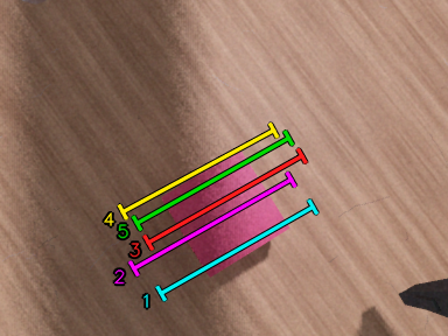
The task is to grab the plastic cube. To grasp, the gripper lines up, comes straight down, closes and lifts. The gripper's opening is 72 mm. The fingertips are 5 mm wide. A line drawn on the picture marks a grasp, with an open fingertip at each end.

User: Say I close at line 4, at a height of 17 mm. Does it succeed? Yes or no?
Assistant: No
